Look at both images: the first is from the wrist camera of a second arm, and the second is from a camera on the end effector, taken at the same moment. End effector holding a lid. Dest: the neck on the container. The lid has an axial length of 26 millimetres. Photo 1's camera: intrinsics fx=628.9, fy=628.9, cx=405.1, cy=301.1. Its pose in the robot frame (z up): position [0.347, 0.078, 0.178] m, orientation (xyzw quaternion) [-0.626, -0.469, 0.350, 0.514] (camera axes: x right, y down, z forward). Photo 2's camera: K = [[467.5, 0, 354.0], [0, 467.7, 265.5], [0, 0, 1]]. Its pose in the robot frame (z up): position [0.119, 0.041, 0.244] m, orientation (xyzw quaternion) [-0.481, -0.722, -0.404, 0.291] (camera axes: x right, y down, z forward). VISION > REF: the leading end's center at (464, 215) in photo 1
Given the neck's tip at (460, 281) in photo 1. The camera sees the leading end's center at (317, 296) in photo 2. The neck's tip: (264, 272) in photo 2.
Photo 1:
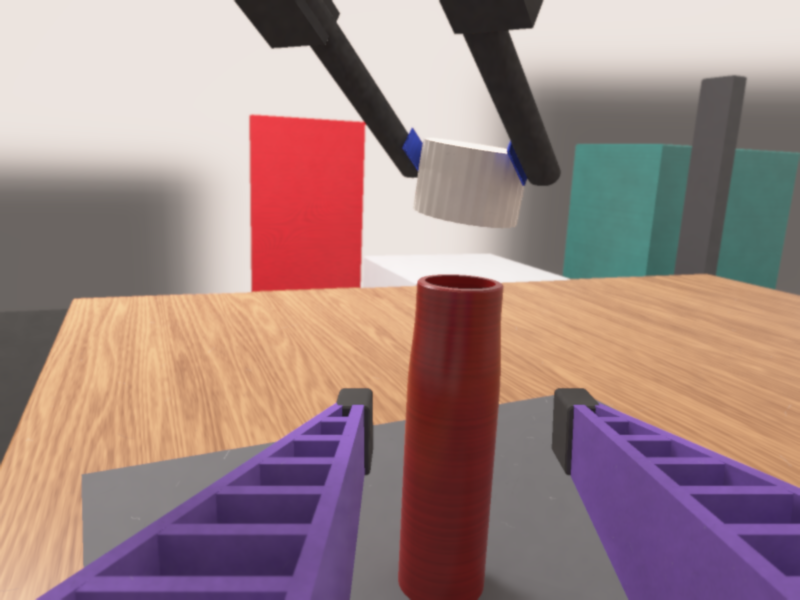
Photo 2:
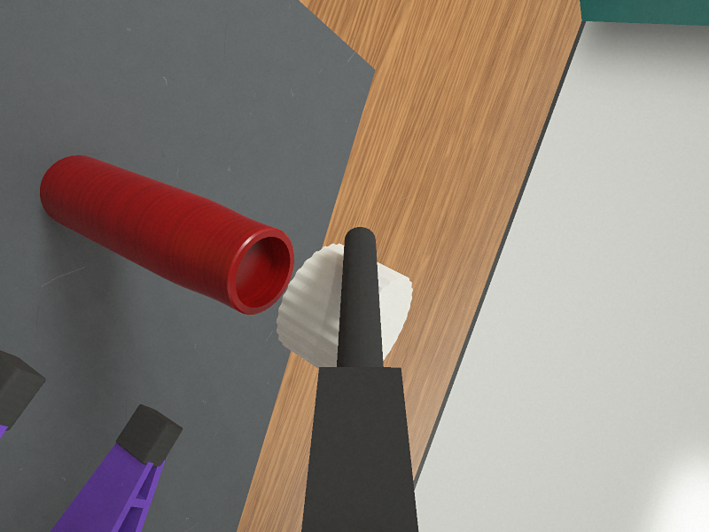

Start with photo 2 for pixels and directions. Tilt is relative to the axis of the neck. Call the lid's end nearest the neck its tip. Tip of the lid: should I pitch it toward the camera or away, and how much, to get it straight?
Away, 5°

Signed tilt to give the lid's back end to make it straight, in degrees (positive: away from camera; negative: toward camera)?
-5°

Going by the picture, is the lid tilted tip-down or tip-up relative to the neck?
tip-up

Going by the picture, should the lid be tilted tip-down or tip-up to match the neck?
tip-down
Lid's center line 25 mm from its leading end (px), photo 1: (476, 148)
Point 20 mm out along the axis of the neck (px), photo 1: (463, 229)
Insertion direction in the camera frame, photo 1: [-0.04, 0.97, 0.23]
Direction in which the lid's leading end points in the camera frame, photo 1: [-0.15, 0.94, 0.30]
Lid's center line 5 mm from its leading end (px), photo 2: (328, 303)
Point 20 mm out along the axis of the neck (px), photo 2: (305, 290)
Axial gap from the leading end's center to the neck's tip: 0.0253 m
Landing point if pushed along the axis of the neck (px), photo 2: (264, 273)
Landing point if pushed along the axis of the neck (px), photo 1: (460, 281)

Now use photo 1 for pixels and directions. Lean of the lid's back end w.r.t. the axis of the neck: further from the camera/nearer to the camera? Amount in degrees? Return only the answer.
Nearer, 4°

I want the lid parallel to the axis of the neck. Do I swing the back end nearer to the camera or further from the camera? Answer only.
Further
